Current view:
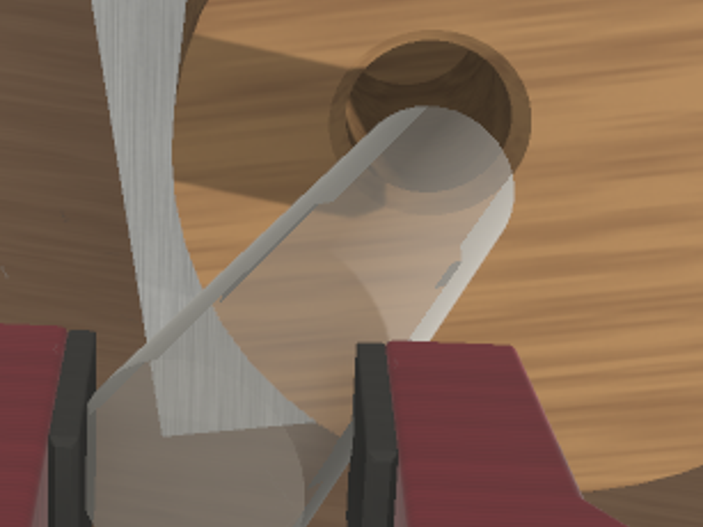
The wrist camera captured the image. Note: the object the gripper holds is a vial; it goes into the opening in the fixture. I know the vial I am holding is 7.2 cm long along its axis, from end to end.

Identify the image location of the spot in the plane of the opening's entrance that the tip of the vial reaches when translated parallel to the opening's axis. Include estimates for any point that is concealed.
(430, 158)
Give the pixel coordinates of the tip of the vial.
(435, 182)
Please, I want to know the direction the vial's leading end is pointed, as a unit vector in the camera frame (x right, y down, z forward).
[0.37, -0.16, 0.91]
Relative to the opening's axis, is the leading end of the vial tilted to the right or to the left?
Right
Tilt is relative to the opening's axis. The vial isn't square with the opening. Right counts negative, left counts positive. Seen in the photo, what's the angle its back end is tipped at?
16°
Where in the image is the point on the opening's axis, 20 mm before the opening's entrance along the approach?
(448, 208)
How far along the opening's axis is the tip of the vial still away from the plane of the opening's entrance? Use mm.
6.0 mm
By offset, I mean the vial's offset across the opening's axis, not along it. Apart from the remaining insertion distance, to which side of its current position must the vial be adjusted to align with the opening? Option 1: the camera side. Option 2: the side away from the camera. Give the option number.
1
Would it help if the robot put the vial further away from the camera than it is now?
No
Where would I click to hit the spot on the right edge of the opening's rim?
(512, 107)
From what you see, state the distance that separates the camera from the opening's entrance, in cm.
19.7 cm
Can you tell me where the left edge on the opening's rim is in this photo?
(348, 140)
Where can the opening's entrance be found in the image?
(429, 124)
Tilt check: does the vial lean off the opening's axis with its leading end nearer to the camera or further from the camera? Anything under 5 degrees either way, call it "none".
Further
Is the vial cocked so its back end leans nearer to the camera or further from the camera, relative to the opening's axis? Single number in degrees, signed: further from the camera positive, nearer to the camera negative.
-12
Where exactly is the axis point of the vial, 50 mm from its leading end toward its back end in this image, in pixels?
(286, 358)
